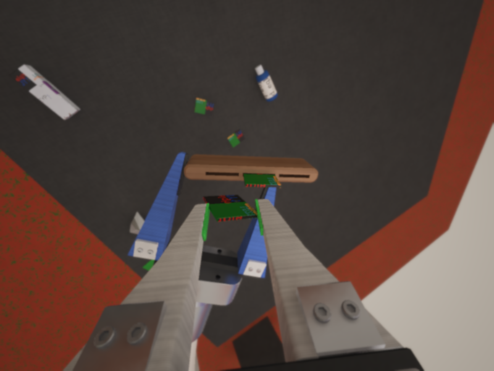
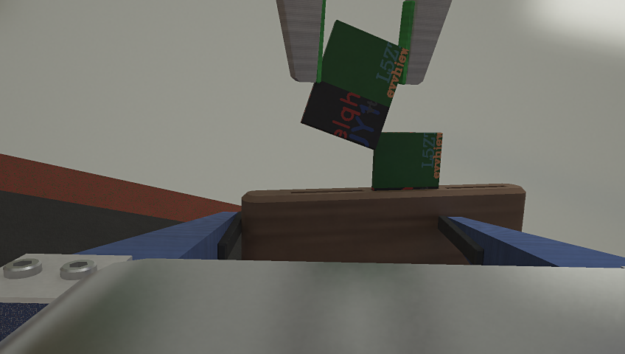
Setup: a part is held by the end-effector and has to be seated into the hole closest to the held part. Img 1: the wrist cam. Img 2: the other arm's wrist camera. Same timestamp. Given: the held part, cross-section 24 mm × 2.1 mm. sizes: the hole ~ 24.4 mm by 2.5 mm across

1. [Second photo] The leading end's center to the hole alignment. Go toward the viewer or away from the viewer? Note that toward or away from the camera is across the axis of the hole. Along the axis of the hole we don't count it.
Away

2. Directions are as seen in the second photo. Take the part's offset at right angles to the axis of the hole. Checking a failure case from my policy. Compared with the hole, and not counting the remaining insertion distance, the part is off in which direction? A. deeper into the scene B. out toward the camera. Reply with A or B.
B

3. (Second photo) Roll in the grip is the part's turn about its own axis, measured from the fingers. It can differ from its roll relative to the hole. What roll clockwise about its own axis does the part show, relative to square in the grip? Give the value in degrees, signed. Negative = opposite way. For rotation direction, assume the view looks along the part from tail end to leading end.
11

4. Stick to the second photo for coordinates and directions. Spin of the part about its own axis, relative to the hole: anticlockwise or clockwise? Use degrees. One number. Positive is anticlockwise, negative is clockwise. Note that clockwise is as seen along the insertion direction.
-5

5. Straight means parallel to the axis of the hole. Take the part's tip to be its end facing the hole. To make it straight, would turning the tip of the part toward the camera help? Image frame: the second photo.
No

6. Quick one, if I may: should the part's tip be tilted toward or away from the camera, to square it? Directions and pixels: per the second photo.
Away

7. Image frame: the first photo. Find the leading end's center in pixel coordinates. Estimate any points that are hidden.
(221, 196)

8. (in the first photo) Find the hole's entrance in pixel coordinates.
(222, 174)

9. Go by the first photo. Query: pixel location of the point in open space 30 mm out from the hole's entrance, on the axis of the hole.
(220, 192)

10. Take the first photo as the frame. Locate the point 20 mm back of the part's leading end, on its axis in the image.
(231, 208)

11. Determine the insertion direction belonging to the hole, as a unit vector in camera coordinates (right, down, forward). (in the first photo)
[-0.09, -0.41, 0.91]

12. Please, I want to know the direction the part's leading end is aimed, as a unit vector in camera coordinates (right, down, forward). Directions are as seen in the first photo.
[-0.43, -0.29, 0.85]

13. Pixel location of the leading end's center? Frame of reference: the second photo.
(338, 136)

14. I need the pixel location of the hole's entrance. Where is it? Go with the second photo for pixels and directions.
(328, 191)

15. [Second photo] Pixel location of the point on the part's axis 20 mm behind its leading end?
(359, 73)

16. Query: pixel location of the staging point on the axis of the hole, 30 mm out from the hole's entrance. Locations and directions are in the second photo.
(331, 97)

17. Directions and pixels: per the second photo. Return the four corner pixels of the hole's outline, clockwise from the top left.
(290, 191), (361, 189), (364, 191), (292, 193)

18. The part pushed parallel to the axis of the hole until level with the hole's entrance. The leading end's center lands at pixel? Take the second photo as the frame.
(336, 197)

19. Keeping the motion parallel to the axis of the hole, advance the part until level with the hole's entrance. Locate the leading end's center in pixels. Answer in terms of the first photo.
(221, 185)
